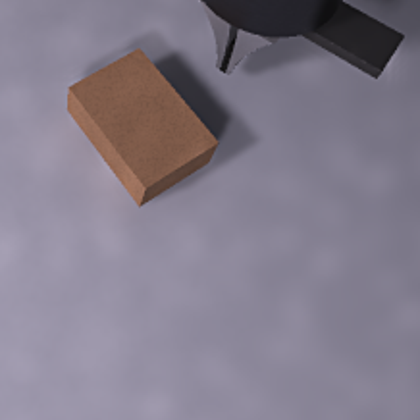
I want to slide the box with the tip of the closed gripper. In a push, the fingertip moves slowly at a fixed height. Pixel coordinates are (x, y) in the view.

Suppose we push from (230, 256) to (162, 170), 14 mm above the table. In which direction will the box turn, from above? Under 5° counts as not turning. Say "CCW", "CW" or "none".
none
